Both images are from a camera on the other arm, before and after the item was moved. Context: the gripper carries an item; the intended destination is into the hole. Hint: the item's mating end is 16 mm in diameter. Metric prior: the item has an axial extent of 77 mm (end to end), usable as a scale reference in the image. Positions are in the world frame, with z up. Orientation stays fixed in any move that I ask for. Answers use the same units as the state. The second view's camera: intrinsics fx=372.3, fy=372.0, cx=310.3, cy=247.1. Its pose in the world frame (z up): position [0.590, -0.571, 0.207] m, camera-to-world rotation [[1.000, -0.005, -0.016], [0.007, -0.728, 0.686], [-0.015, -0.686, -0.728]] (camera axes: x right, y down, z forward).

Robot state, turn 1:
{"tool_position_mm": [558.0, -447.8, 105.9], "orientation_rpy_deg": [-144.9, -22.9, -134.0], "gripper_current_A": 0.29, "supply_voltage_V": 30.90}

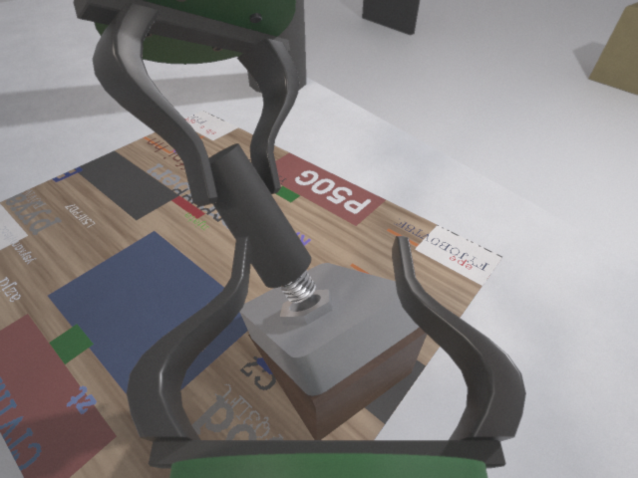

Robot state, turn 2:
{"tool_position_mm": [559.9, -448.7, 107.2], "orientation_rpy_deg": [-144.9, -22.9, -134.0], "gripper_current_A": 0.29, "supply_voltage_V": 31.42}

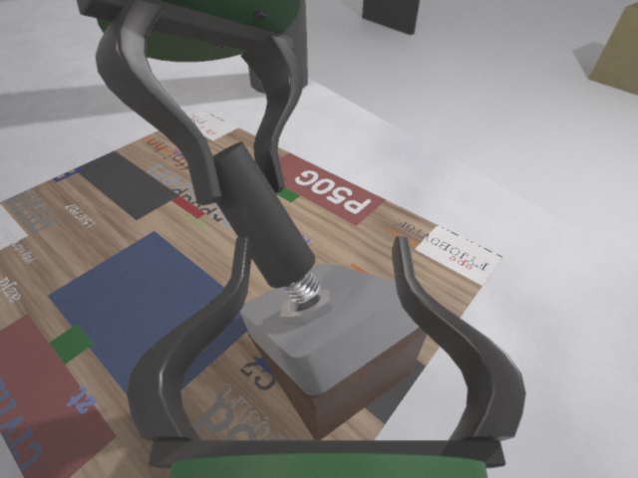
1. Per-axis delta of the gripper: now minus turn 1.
[1.9, -0.9, 1.3]
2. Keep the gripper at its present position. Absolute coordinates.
[559.9, -448.7, 107.2]
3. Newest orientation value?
[-144.9, -22.9, -134.0]
